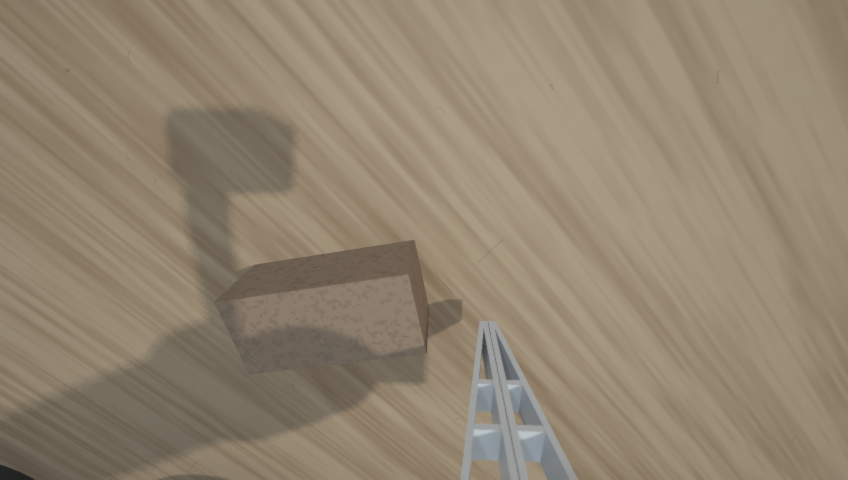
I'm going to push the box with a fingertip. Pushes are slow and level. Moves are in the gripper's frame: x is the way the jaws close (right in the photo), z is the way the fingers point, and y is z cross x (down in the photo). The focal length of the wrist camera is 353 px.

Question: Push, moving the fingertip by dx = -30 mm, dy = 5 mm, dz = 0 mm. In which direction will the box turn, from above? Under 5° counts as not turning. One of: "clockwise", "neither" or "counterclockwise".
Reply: clockwise

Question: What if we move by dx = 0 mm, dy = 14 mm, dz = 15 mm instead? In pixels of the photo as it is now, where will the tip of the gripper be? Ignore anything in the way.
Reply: (480, 337)

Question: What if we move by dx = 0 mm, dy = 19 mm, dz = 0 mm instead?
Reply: (483, 375)
